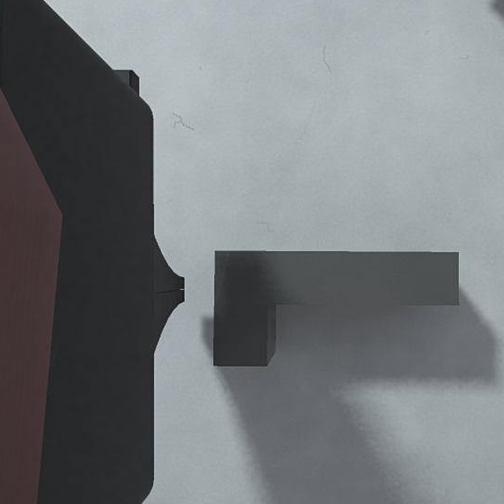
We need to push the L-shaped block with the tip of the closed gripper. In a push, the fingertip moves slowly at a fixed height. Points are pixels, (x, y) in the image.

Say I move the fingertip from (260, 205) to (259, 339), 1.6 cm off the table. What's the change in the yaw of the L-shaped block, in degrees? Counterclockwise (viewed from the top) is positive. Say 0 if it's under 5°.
40
